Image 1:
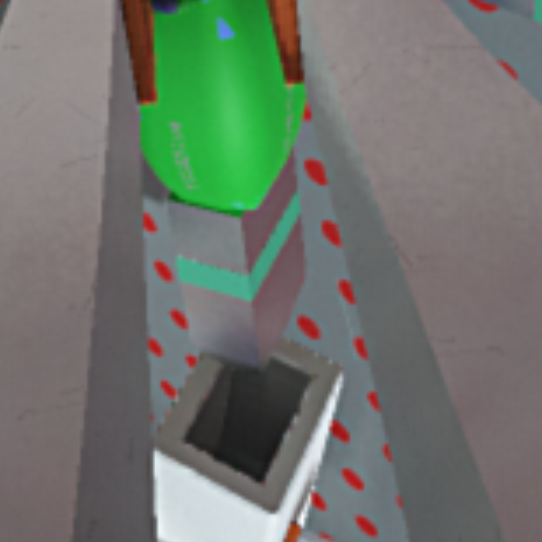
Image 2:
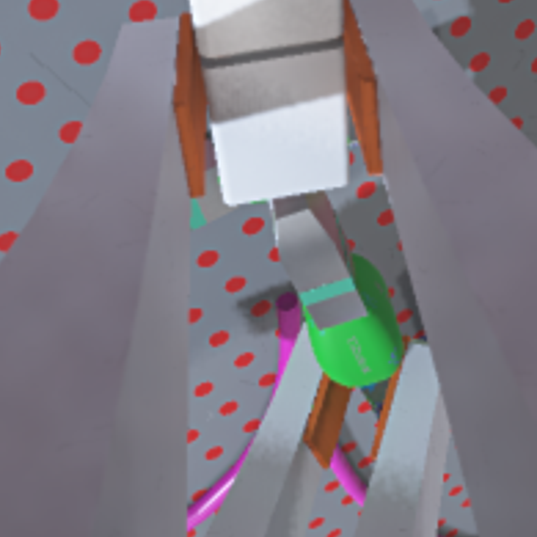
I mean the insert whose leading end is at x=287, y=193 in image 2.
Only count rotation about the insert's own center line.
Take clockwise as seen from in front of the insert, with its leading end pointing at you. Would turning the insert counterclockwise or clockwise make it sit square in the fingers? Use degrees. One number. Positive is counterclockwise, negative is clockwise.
-30
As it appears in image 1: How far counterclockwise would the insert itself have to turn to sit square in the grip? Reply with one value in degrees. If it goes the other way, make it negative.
30
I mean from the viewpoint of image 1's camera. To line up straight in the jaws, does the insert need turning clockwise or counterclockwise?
Counterclockwise
